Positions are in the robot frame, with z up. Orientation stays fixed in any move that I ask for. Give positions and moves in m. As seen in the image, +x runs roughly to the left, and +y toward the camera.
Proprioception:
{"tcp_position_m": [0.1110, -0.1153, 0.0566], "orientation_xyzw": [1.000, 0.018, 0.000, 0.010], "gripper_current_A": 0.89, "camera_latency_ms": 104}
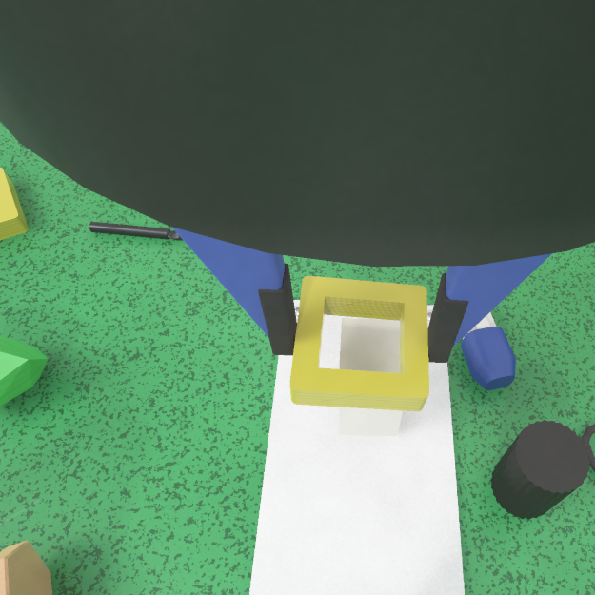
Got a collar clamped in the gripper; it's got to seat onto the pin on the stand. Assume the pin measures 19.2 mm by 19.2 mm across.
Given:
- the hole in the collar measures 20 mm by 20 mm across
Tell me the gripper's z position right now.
0.0566 m
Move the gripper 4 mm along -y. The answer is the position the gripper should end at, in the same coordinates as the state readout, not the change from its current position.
[0.1110, -0.1193, 0.0566]
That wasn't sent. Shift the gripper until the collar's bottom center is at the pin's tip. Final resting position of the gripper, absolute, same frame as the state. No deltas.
[0.1073, -0.1225, 0.0465]
